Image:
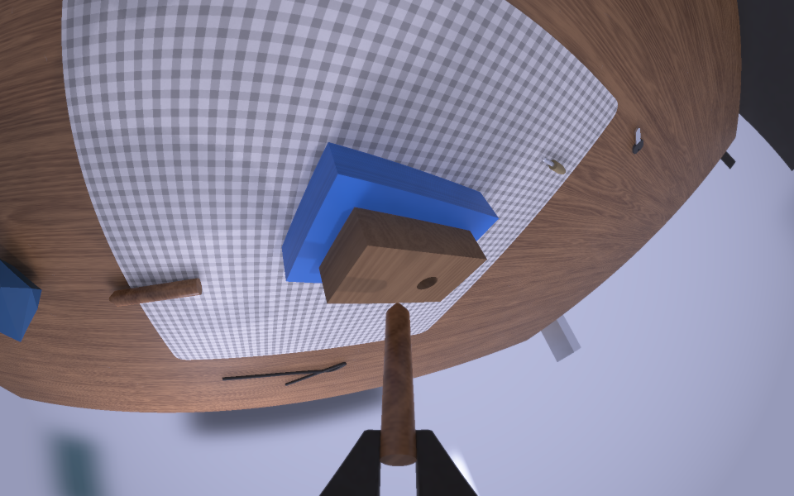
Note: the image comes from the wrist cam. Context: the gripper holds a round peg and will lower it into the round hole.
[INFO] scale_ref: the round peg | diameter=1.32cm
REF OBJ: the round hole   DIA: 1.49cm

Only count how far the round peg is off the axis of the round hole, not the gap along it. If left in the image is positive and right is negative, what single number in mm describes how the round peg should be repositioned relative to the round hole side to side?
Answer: -22.1 mm
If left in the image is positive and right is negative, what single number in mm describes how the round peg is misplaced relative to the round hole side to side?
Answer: +22.1 mm
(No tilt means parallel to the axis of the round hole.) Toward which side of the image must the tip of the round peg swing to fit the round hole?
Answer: Left
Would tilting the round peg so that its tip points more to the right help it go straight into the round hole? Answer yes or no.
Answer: no
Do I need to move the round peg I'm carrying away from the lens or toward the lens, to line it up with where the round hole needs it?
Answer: I need to move it away from the lens.
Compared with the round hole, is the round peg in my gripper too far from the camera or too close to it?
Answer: It's too close to the camera.
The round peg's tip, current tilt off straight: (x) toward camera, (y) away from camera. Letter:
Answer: y
